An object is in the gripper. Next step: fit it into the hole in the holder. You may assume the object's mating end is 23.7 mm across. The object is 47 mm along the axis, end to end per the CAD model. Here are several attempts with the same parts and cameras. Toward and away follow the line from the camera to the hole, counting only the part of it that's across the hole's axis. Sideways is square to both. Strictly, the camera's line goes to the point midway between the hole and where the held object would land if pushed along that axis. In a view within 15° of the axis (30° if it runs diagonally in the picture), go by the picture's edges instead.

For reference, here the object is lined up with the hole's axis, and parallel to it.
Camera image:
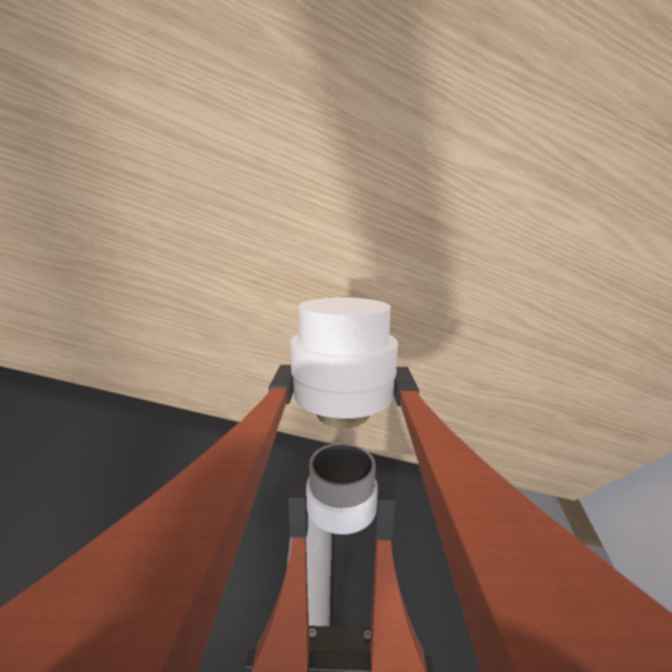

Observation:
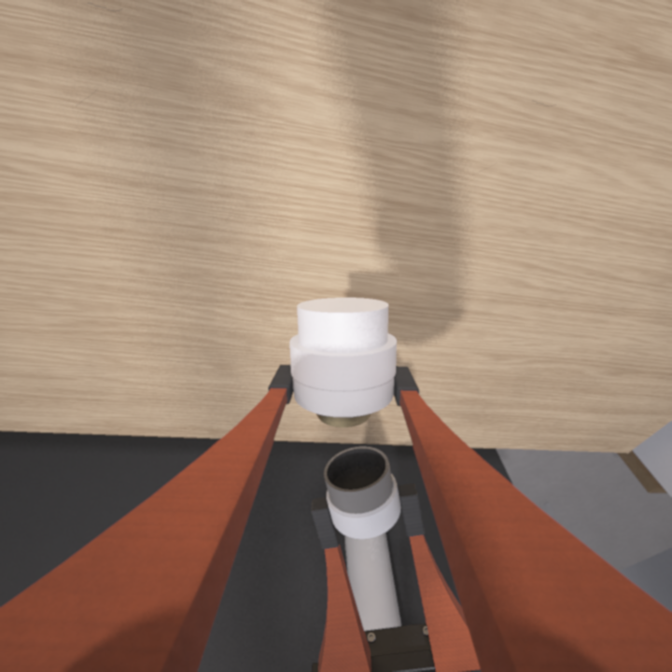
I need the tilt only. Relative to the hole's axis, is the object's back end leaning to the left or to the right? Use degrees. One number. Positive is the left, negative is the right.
-11

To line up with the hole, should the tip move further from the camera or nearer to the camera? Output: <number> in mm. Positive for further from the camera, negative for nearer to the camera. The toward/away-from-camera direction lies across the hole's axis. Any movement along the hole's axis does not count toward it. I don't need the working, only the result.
-1

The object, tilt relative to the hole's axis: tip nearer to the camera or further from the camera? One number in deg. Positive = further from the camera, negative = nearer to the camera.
0
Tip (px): (343, 413)
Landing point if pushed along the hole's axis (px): (356, 465)

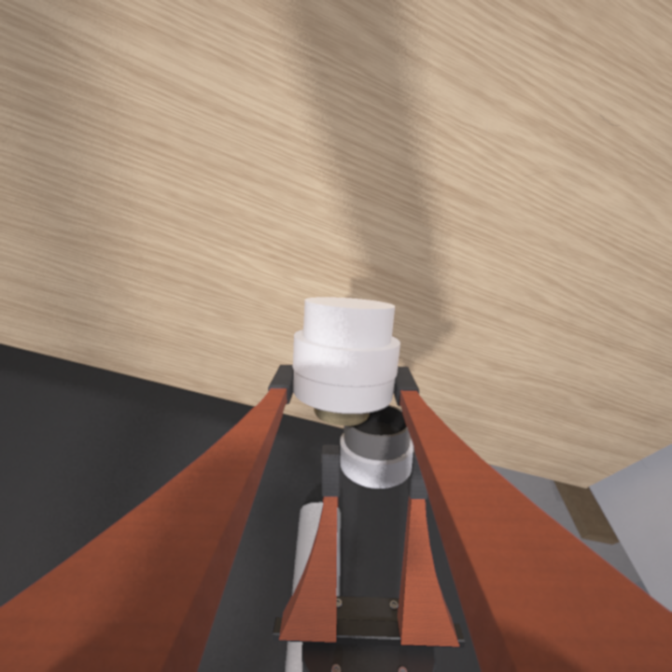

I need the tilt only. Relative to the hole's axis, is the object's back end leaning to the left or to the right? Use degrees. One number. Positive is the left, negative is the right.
-3

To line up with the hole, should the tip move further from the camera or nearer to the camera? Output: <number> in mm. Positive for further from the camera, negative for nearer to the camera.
+6

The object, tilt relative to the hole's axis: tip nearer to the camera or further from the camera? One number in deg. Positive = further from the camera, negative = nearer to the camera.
-4
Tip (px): (341, 413)
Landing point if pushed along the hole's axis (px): (341, 423)

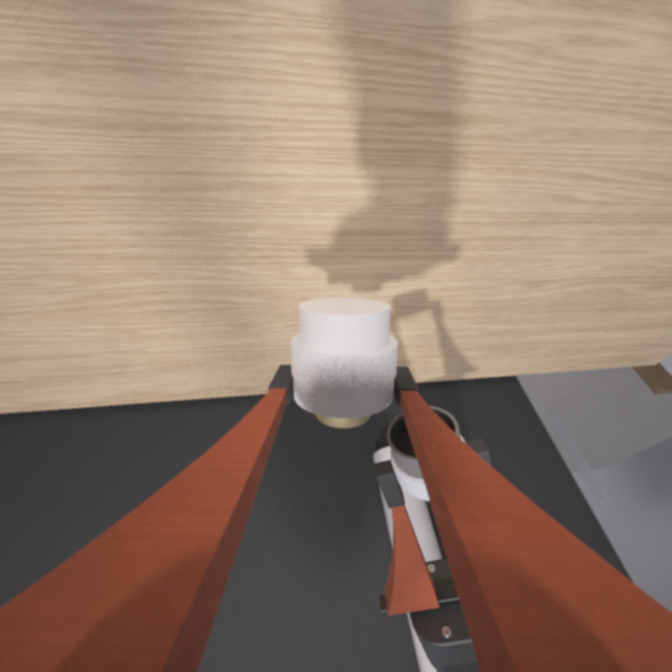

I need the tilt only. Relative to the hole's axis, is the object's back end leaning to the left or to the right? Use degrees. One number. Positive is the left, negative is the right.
-19

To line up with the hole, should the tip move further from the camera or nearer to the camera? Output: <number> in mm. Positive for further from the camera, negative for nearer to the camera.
-10

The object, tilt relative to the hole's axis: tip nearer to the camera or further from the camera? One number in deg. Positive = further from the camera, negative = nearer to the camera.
-10
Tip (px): (343, 413)
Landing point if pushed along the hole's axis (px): (352, 436)

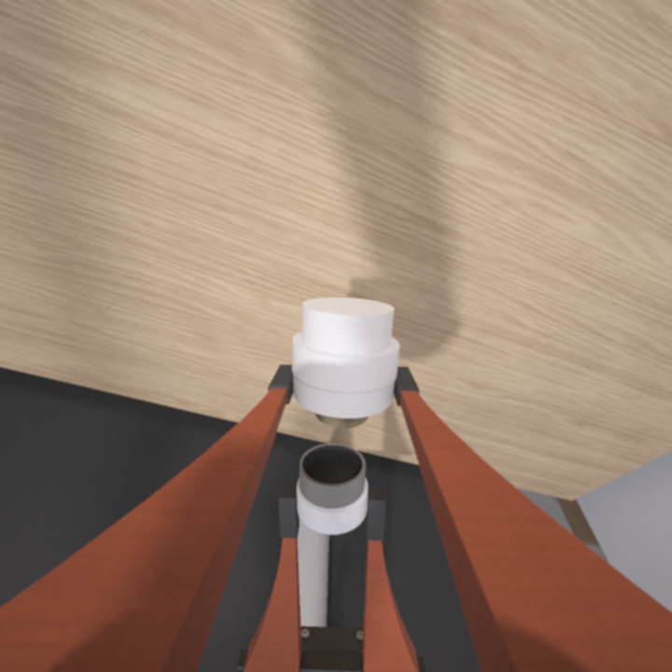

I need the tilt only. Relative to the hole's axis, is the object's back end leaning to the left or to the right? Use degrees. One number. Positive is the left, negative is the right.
-2

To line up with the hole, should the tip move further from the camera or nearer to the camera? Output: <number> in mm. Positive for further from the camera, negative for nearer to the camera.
0

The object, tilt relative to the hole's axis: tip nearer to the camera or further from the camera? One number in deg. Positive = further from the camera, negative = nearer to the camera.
0
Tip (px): (341, 413)
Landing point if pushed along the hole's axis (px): (341, 462)

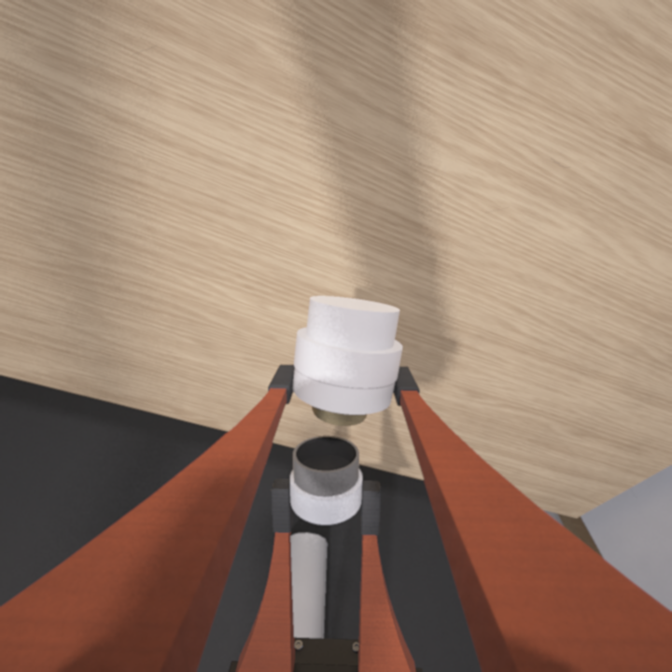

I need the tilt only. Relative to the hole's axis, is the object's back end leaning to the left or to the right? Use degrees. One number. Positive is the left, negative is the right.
-7

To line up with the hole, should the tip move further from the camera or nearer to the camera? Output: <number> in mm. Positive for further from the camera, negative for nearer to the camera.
+2

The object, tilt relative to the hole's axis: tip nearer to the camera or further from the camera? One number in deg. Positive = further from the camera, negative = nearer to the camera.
0
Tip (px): (339, 412)
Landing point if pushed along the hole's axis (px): (338, 455)

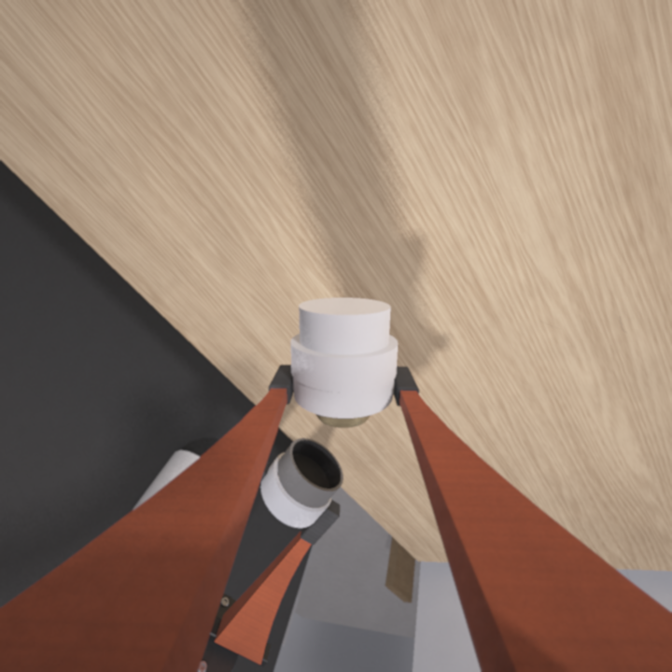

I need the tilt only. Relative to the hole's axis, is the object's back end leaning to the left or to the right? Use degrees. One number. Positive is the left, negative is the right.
+33

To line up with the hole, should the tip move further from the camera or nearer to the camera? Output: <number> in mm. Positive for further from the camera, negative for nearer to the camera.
+4
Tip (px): (343, 413)
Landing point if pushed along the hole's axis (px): (306, 459)

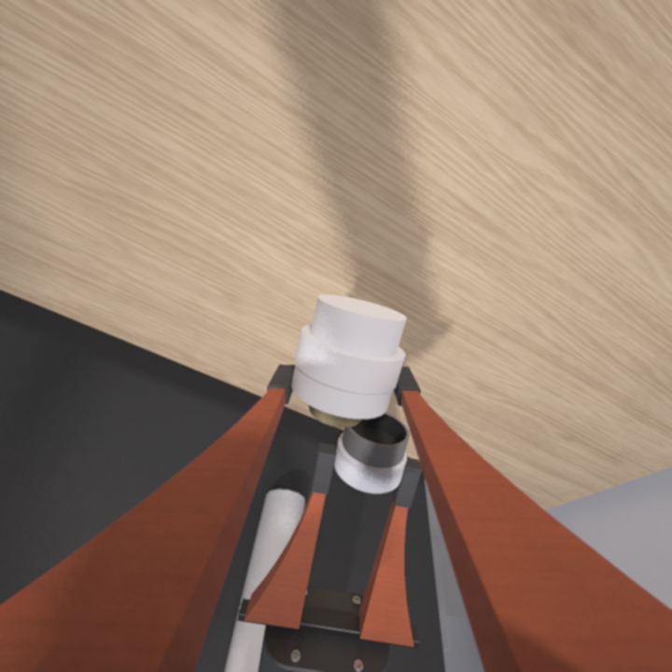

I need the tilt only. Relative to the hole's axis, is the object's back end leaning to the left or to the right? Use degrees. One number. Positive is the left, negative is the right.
-3

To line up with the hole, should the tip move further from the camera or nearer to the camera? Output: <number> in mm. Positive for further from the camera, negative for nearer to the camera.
+11

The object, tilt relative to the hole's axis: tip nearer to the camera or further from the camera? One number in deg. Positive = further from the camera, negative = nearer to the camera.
-3
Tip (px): (334, 412)
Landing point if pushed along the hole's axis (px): (331, 427)
